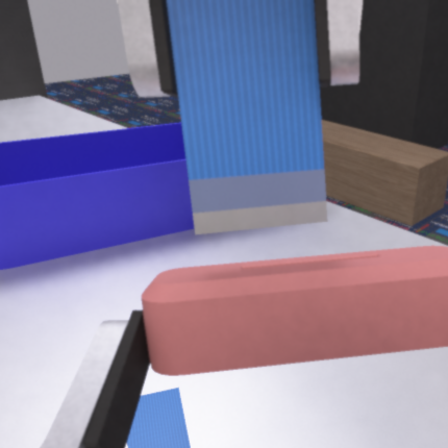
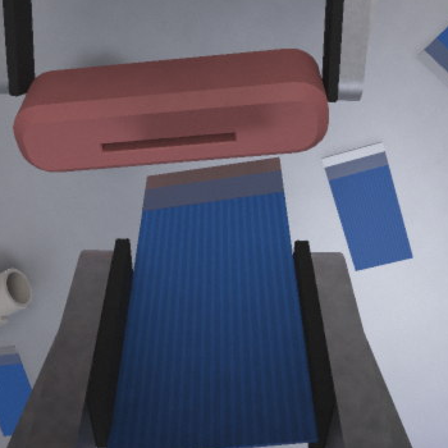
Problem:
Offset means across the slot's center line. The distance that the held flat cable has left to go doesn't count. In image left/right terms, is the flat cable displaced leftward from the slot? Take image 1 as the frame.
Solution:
Yes

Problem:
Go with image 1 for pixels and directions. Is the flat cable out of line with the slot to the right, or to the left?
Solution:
left

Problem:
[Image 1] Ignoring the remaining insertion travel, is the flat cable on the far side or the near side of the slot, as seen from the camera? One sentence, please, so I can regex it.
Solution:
It is on the far side.

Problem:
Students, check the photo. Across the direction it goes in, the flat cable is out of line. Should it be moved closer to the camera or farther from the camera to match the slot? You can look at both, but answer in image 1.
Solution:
Closer
